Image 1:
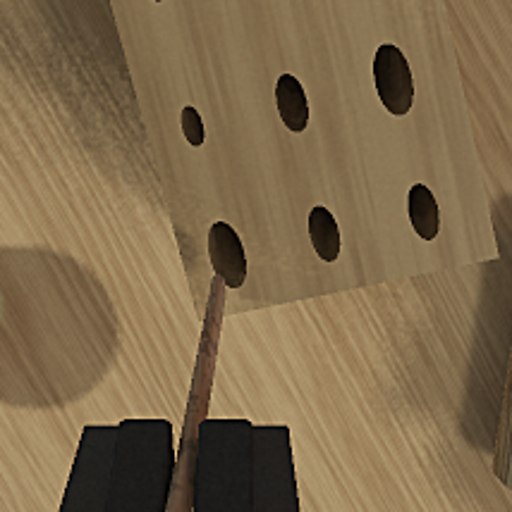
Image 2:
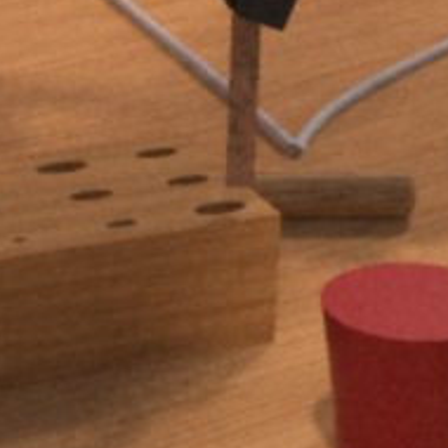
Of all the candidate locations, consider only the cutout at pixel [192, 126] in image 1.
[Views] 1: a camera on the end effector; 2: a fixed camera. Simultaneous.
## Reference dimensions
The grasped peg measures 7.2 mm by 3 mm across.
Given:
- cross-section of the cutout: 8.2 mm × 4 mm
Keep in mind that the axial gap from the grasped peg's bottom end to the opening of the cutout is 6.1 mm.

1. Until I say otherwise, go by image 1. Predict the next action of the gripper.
Twist the grasped peg 14.1 degrees counterclockwise, as seen from its back end. Shift the grasped peg 13 mm left and 27 mm towards the camera. Then guide it straight in.
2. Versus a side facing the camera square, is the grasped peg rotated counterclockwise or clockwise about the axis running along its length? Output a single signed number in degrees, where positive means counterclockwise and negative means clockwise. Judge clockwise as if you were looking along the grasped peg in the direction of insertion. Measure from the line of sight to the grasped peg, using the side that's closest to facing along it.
+9.6
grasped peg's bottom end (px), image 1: (218, 291)
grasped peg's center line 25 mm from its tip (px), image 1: (204, 366)
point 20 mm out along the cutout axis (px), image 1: (178, 158)
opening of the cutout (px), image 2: (121, 223)
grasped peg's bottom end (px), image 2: (239, 185)
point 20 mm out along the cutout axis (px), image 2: (122, 145)
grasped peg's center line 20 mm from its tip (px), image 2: (242, 107)
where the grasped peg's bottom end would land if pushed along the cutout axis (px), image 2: (238, 209)
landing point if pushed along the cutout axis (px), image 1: (220, 276)
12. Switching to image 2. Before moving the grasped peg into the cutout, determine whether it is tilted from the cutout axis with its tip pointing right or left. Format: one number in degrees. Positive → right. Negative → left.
0.0
